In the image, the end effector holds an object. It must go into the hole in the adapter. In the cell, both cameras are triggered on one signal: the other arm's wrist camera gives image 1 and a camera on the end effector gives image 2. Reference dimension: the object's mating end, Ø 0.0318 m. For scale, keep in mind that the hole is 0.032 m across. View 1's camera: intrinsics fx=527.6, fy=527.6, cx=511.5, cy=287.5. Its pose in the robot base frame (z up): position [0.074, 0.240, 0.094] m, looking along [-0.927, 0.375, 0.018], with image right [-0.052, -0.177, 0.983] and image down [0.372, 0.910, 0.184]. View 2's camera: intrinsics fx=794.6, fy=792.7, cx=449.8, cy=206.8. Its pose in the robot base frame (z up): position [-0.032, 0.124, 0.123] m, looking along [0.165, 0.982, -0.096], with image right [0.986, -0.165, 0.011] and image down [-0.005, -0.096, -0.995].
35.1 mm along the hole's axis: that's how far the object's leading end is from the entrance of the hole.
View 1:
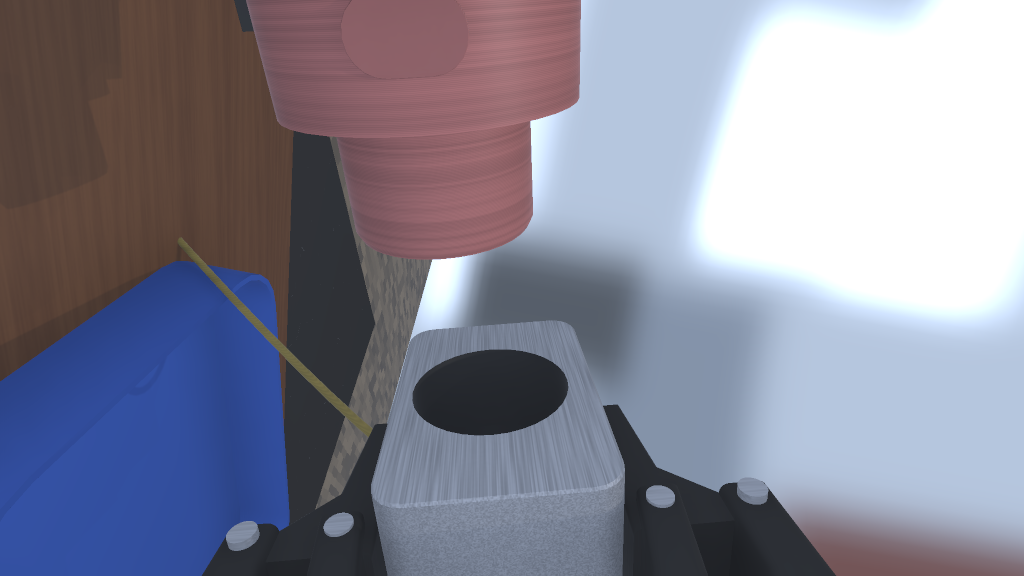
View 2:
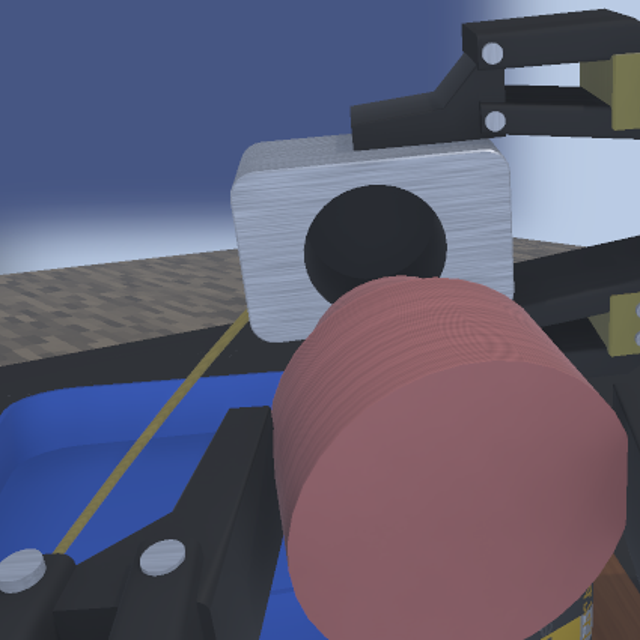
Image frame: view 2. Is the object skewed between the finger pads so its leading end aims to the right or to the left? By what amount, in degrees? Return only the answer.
15.2° left
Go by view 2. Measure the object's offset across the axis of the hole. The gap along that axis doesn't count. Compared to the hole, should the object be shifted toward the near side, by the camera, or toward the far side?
Toward the near side, 5 mm.
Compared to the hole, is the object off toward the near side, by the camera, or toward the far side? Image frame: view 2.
Toward the far side, 5 mm.
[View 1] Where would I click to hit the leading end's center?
[446, 222]
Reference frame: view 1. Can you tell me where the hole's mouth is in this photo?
[490, 386]
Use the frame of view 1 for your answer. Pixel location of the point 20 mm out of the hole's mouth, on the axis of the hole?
[482, 297]
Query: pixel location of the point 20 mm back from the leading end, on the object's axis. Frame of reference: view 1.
[433, 108]
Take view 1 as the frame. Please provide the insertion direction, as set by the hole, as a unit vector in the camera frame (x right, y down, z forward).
[0.06, 0.93, 0.37]
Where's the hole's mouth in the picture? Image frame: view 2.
[376, 252]
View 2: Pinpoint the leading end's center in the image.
[390, 351]
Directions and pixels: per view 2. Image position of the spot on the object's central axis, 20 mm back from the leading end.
[418, 410]
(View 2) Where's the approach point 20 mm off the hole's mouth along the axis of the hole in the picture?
[383, 290]
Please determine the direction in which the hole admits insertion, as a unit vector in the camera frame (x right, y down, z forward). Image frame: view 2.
[-0.16, -0.33, 0.93]
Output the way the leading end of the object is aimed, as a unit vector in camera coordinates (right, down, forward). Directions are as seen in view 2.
[-0.29, -0.31, 0.91]
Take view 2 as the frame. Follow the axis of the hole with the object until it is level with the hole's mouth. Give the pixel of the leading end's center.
[377, 274]
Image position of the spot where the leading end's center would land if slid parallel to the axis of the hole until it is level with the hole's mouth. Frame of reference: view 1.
[464, 387]
